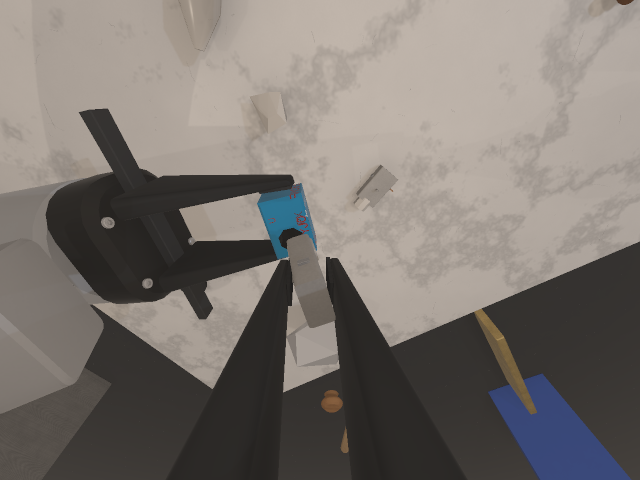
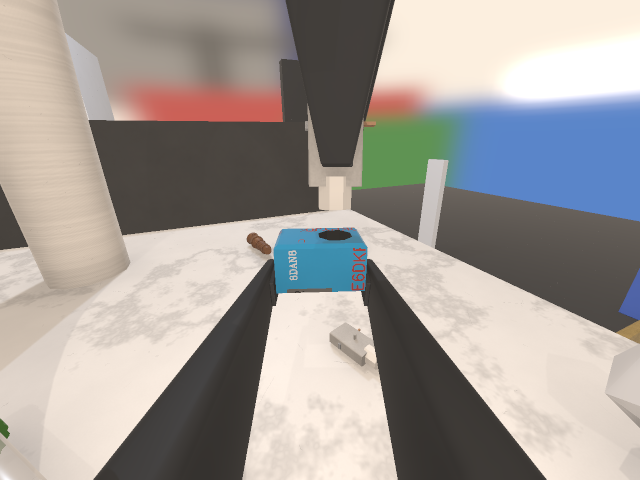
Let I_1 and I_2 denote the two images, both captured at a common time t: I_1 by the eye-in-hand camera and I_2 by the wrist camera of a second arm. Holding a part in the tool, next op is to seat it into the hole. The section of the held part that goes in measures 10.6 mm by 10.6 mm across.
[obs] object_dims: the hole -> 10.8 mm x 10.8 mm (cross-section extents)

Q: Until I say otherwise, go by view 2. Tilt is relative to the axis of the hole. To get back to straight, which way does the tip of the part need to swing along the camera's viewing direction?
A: Away from the camera
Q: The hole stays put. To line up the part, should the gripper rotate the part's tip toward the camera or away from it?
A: Rotate the tip 8.3° away from the camera.
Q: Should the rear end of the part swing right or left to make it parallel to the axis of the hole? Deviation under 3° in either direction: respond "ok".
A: ok
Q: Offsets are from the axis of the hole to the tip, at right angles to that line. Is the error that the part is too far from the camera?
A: Yes
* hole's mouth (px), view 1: [291, 239]
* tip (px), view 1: [300, 246]
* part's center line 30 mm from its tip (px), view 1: [312, 290]
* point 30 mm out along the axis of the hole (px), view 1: [287, 281]
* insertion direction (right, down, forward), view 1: [-0.05, -0.47, 0.88]
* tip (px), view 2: [334, 209]
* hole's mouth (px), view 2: [334, 234]
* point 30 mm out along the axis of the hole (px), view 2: [336, 138]
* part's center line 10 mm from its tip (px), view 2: [334, 178]
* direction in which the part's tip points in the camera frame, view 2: [0.01, 0.98, 0.19]
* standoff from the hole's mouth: 8 mm
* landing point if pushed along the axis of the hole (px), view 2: [334, 231]
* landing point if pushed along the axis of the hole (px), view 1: [300, 237]
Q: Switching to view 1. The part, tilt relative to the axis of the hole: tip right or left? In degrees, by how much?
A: left, 8.0°
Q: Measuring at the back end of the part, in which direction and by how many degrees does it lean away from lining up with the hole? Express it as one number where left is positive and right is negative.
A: -8.0°
